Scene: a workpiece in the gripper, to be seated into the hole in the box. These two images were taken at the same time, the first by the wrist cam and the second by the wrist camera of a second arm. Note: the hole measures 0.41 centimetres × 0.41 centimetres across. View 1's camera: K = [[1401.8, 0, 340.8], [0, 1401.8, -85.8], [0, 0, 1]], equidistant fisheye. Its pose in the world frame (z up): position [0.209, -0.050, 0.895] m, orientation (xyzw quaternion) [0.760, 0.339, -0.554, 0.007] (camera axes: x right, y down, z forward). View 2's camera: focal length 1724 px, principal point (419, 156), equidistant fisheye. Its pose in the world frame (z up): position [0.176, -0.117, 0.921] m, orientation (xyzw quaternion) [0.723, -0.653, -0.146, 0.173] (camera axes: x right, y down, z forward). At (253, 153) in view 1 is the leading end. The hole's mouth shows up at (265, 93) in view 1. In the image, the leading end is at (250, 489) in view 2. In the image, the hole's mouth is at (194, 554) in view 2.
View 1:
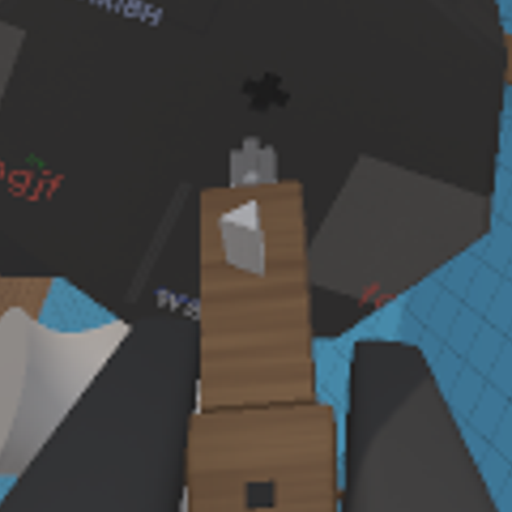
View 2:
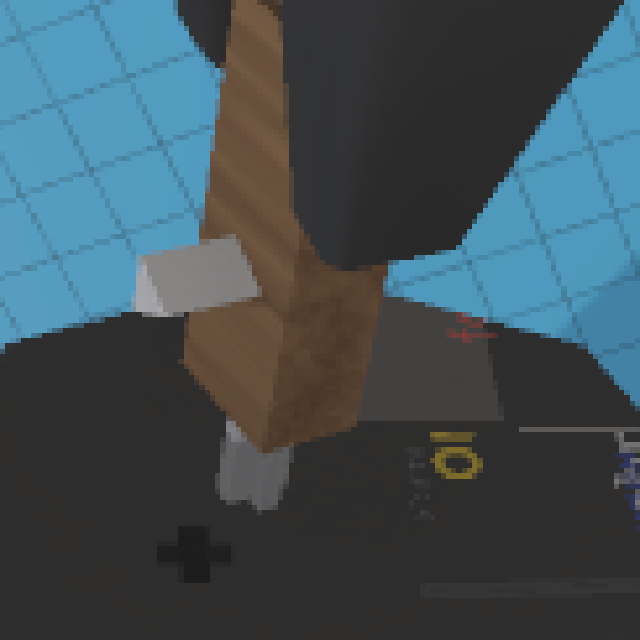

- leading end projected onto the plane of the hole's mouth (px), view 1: (256, 119)
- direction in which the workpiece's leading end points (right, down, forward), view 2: [-0.18, 0.85, 0.49]
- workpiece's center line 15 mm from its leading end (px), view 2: (291, 257)
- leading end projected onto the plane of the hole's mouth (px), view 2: (247, 550)
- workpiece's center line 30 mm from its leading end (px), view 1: (261, 447)
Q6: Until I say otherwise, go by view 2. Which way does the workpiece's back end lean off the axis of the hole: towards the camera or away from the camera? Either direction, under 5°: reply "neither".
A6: away
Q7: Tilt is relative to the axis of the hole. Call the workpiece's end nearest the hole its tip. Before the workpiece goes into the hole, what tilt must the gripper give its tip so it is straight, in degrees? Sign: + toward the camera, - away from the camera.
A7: -6°
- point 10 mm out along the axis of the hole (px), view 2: (197, 429)
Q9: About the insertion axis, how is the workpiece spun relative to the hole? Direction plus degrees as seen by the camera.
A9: CCW 29°
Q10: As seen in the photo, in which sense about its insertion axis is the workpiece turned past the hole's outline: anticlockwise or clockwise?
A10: anticlockwise
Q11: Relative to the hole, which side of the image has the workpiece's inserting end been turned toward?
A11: Left
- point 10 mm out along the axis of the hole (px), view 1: (260, 162)
